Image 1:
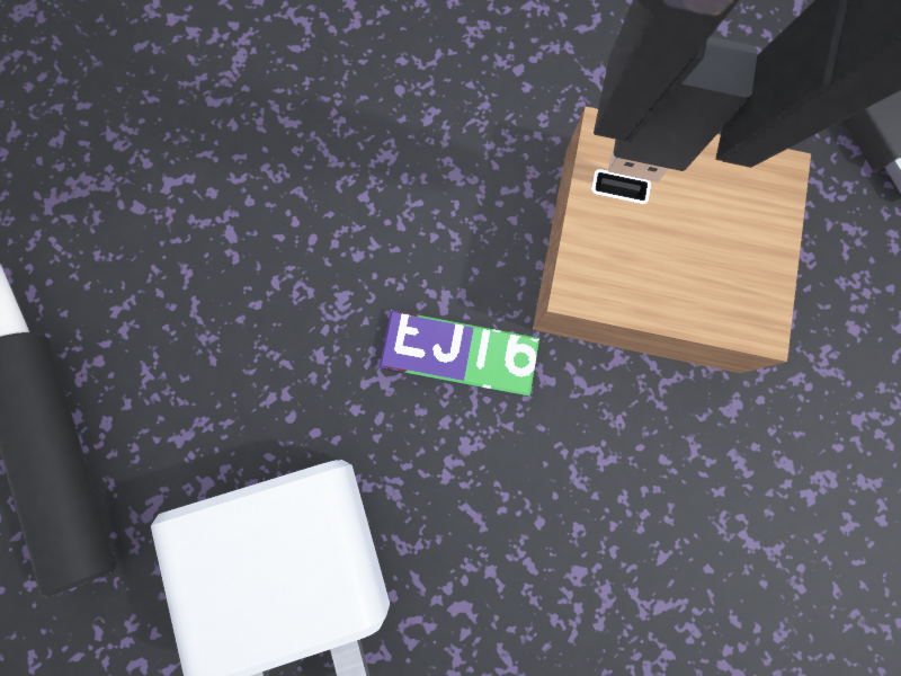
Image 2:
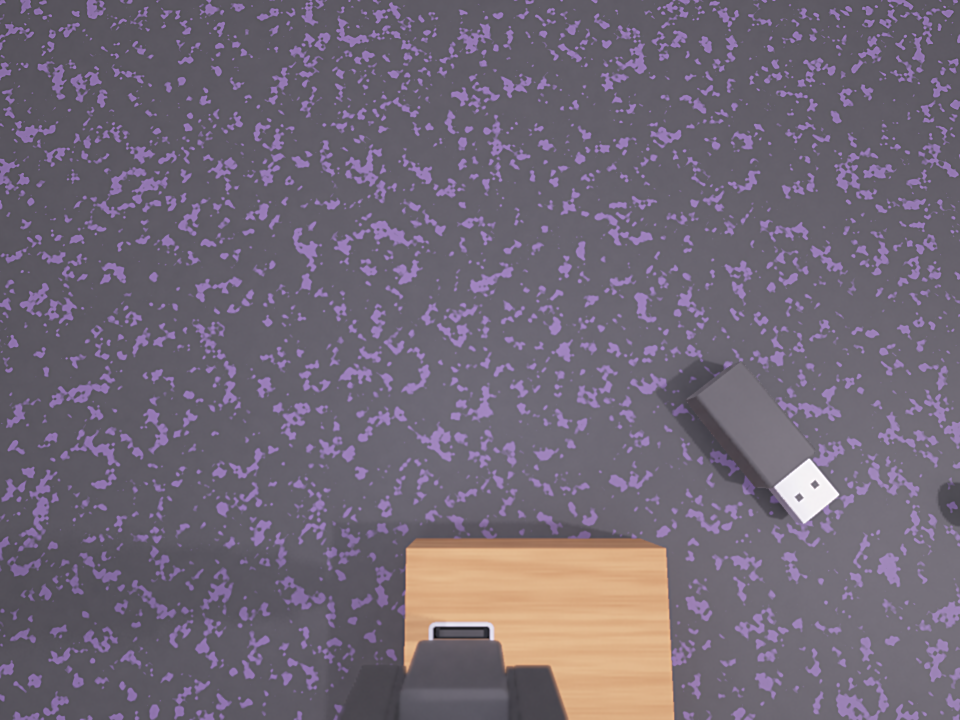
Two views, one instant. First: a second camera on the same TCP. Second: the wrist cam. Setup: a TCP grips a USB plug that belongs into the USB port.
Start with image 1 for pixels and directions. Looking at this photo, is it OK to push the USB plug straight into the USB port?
Yes. It's lined up and straight, so push it straight in.
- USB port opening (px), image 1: [621, 186]
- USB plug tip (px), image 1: [634, 168]
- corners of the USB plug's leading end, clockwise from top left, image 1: [610, 154], [661, 165], [658, 183], [607, 172]
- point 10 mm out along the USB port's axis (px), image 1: [633, 168]
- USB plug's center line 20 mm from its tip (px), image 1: [665, 125]
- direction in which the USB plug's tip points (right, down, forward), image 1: [-0.04, 0.17, 0.98]
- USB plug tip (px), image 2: [460, 651]
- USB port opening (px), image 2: [461, 638]
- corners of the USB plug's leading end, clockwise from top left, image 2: [431, 639], [490, 639], [490, 662], [431, 662]
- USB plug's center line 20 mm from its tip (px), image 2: [458, 681]
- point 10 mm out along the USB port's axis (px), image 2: [460, 650]
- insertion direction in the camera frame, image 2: [0.00, 0.18, 0.98]
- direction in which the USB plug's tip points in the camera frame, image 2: [0.00, 0.18, 0.98]
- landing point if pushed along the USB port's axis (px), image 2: [462, 638]
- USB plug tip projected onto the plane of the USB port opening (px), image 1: [621, 186]
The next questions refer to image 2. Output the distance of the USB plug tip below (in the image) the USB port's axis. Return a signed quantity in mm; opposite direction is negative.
0
